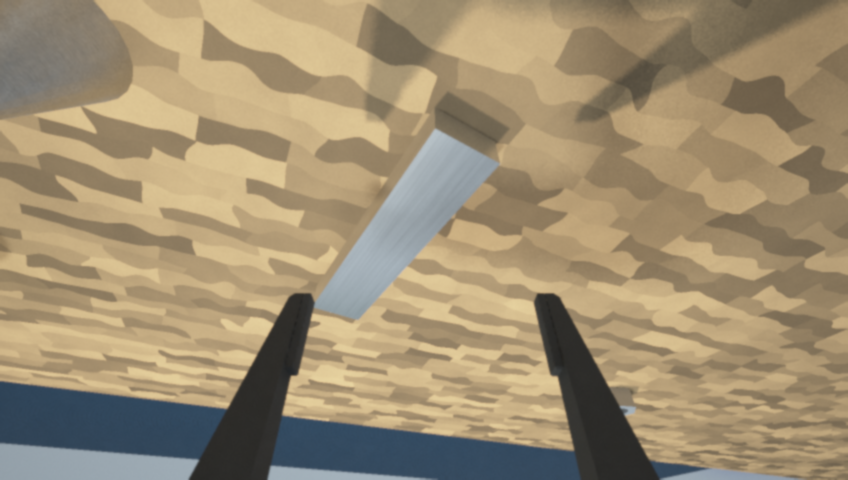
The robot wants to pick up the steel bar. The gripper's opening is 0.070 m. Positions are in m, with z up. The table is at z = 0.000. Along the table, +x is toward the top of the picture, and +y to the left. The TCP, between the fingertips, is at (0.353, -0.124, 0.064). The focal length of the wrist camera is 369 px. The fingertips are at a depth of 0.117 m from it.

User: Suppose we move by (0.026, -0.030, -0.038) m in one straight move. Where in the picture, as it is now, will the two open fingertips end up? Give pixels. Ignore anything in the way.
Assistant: (408, 158) and (618, 158)

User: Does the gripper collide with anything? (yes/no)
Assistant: no

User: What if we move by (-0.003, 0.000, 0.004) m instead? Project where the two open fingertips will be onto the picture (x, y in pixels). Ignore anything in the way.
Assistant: (313, 312) and (535, 312)

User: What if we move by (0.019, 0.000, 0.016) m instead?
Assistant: (283, 308) and (564, 308)

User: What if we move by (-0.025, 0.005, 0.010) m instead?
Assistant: (310, 361) and (511, 361)

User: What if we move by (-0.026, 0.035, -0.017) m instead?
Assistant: (249, 297) and (423, 297)

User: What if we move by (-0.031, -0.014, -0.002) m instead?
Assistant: (370, 338) and (553, 338)

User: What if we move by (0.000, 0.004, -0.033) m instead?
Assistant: (319, 223) and (506, 223)

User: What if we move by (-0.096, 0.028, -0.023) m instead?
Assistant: (309, 359) and (436, 359)
